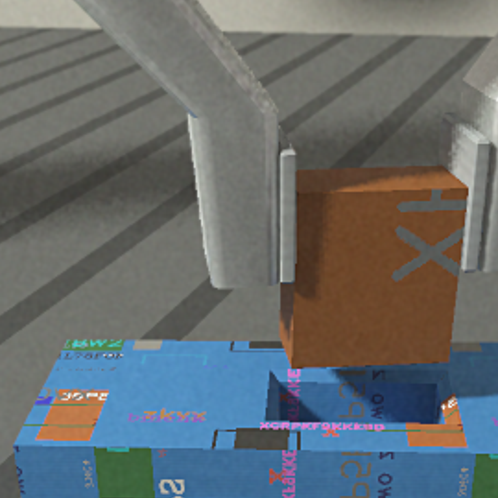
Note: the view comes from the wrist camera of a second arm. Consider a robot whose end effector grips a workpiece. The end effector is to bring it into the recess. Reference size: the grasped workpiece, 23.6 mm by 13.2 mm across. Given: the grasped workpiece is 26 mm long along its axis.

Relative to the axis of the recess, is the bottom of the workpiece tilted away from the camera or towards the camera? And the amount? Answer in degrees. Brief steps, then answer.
If it were straight, the workpiece would be seen about 66° from end-on
It's seen about 68° from end-on
Its rear end leans 68 - 66 = 2° away from the camera, so its bottom points towards the camera
Final answer: Towards, 2 degrees
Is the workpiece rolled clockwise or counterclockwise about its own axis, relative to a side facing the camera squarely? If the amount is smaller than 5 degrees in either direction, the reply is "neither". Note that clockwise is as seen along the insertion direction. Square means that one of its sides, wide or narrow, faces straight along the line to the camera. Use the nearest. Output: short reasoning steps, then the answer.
Across its bottom, its midline runs from (285, 351) to (436, 345)
Square to the camera, that would run from (284, 345) to (439, 352)
So it's rolled about 13° counterclockwise
Final answer: Counterclockwise
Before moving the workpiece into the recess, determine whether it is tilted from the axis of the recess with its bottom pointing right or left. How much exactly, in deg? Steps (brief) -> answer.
Bottom at (361, 348)
20 mm back along its center line: (370, 219)
If it were straight, that would be at (367, 220)
The difference has a component of 3.0 px right
At about 7.04 px/mm, that's 3.0 / 7.04 = 0.4 mm
Its rear end leans asin(0.4 / 20) = 1° that way, so its bottom points left
Final answer: Left, 1 degree
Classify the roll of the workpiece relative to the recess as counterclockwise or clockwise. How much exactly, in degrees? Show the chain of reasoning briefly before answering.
Across its bottom, its midline runs from (285, 351) to (436, 345)
Matched to the recess, that would run from (284, 346) to (439, 350)
So it's rolled about 10° counterclockwise
Final answer: Counterclockwise, 10 degrees
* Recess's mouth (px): (359, 394)
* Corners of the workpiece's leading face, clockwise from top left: (279, 335), (425, 330), (448, 362), (291, 369)
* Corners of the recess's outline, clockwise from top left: (279, 373), (437, 374), (447, 419), (275, 416)
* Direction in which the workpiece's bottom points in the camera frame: [0.01, 0.87, 0.50]
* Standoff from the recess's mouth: 7.6 mm
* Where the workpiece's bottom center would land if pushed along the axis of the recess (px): (359, 392)
